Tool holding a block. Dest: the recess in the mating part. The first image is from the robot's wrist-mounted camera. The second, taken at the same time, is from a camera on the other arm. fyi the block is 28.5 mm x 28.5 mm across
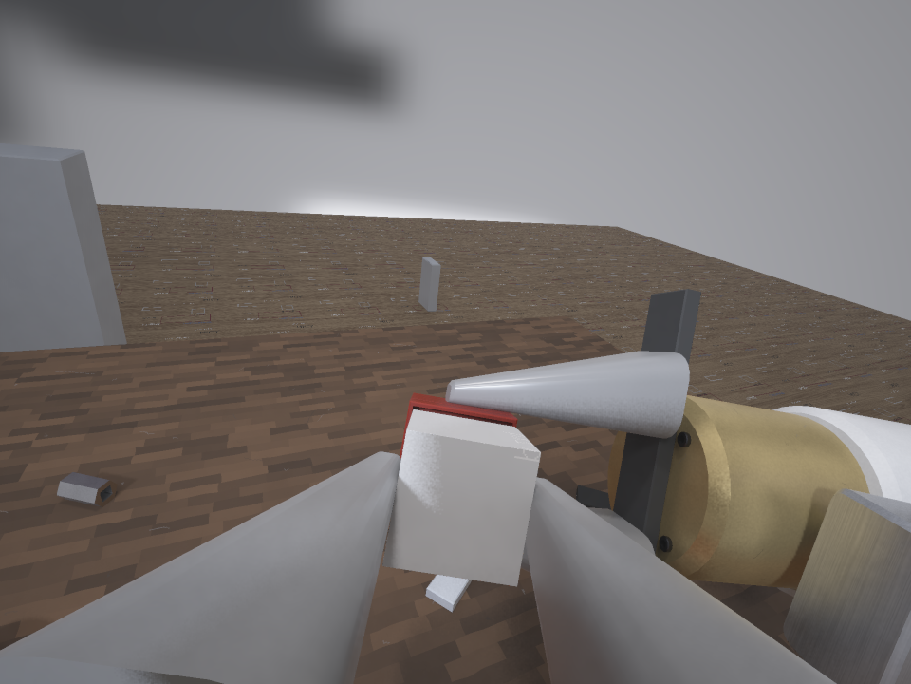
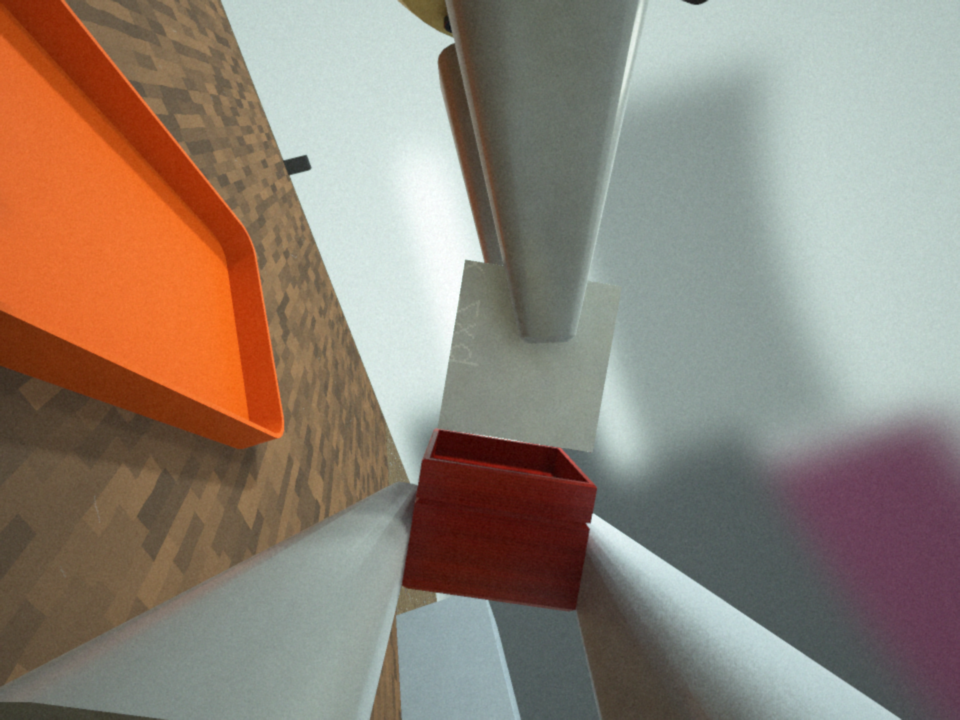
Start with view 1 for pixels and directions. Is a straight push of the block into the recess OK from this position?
Yes. It's lined up and straight, so slide it straight in.
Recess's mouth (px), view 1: (454, 464)
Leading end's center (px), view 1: (455, 469)
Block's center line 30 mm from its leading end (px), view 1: (462, 508)
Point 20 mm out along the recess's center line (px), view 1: (457, 485)
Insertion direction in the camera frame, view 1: [-0.05, 0.00, 1.00]
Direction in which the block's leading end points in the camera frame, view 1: [-0.05, -0.01, 1.00]
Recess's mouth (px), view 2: (503, 452)
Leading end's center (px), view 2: (508, 426)
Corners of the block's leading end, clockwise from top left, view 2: (444, 407), (561, 425), (592, 452), (437, 428)
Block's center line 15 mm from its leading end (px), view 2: (520, 356)
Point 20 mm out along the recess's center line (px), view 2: (519, 358)
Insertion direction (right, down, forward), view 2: [-0.16, 0.99, 0.04]
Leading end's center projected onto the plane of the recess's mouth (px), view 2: (504, 452)
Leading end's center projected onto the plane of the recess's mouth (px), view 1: (454, 463)
